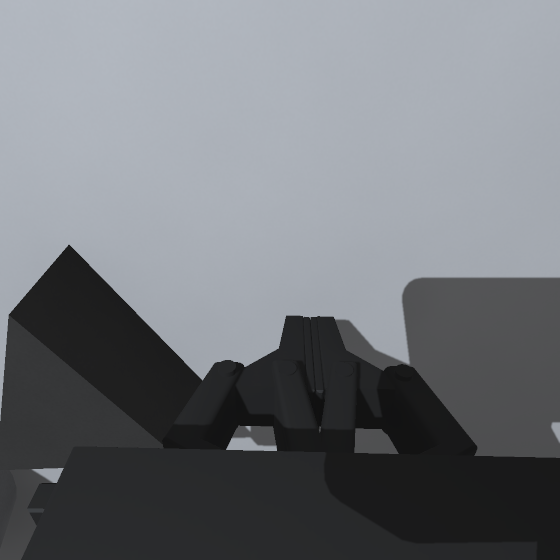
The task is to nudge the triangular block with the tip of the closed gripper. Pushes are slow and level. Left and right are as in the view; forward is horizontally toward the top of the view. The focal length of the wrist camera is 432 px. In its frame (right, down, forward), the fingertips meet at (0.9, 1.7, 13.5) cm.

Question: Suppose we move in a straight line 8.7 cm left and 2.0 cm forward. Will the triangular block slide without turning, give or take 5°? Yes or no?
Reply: No

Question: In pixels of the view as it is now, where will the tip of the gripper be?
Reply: (6, 280)

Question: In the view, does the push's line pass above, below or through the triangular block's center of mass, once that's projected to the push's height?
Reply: Above it

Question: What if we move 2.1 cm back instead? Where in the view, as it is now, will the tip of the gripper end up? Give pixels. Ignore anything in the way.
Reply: (306, 382)
